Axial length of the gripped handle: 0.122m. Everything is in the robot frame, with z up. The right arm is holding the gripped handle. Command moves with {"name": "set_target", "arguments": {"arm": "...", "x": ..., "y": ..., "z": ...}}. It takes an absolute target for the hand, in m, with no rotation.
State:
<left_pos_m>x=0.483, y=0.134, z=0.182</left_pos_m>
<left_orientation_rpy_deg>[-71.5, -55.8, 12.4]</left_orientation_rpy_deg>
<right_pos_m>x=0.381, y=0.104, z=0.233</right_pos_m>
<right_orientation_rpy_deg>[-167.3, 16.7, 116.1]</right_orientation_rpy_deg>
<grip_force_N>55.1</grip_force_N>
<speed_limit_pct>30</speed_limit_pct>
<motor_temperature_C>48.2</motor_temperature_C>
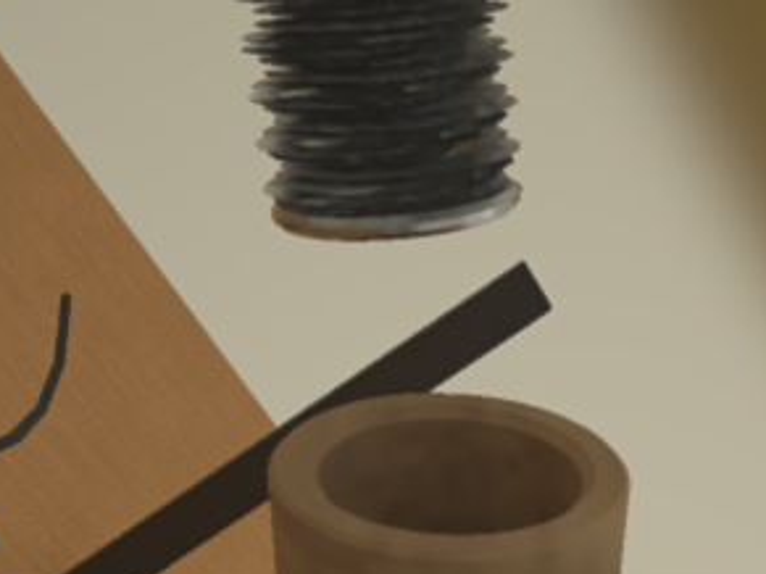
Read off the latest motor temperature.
48.2 C
